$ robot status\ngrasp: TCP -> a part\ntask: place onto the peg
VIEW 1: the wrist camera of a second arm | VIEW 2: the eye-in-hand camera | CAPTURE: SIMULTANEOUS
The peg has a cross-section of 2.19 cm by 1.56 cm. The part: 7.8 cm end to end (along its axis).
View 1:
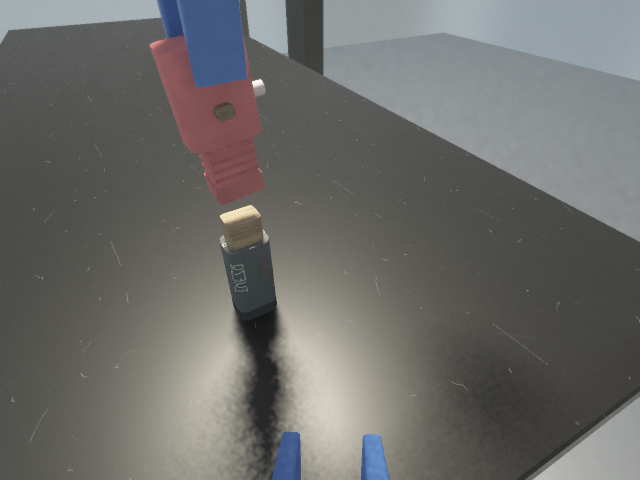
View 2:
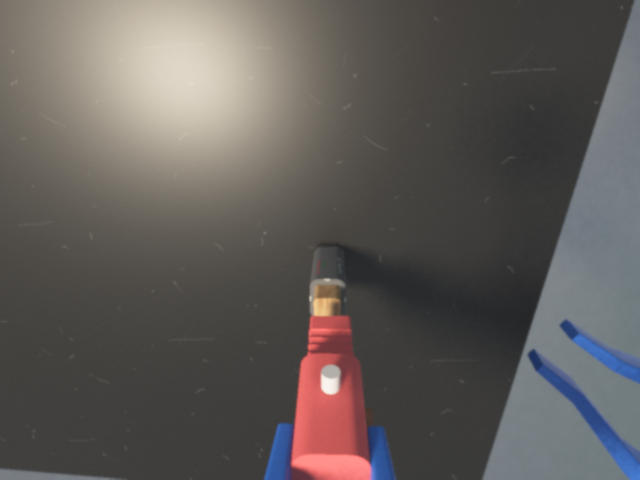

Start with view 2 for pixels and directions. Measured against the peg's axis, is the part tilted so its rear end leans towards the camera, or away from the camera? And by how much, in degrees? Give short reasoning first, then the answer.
If it were straight, the part would be seen about 35° from end-on
It's seen about 40° from end-on
Its rear end leans 40 - 35 = 5° away from the camera, so its leading end points towards the camera
=> Away, 5 deg

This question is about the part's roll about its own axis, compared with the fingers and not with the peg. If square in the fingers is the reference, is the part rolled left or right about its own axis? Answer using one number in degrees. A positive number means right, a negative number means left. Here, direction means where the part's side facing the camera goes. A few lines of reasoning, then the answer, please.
Across its leading end, its midline runs from (311, 335) to (349, 336)
Square in the fingers, that would run from (311, 335) to (349, 336)
So it's rolled about 0°
=> 0

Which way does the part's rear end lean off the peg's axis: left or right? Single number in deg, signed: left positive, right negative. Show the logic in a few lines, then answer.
Leading end at (330, 336)
50 mm back along its center line: (330, 418)
If it were straight, that would be at (329, 410)
The difference has a component of 1.6 px right
At about 2.48 px/mm, that's 1.6 / 2.48 = 0.6 mm
Its rear end leans asin(0.6 / 50) = 1° that way, so its leading end points left
=> -1

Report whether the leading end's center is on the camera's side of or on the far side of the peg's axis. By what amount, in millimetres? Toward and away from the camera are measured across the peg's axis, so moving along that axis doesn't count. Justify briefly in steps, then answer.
View 2: leading end at (330, 336), peg at (327, 315)
View 1: leading end at (236, 188), peg at (240, 215)
Let g be the gap along the axis, d the offset away from view 2's camera, and s the offset to the right in view 2
s ≈ 2.1 mm
In view 2 it looks 10.8 mm out along the axis: 0.53 g + 0.85 d - 0.01 s = 10.8
In view 1 it looks 15.5 mm out along the axis: 0.83 g - 0.16 d - 0.54 s = 15.5
Solving: g = 20.1 mm, d = 0.2 mm
=> Far side, 0.2 mm
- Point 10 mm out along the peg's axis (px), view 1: (238, 202)
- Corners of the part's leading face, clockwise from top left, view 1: (208, 189), (250, 173), (265, 188), (221, 206)
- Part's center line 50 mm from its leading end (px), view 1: (213, 102)
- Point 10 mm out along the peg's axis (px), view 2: (326, 324)
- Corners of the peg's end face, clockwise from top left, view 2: (313, 298), (340, 298), (340, 331), (313, 330)
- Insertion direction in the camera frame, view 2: [0.04, -0.35, 0.94]
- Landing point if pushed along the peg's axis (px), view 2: (330, 315)
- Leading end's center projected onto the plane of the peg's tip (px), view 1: (241, 217)

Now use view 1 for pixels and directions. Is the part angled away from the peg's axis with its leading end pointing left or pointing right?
Right

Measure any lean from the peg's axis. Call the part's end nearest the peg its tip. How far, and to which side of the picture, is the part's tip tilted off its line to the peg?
5° to the right
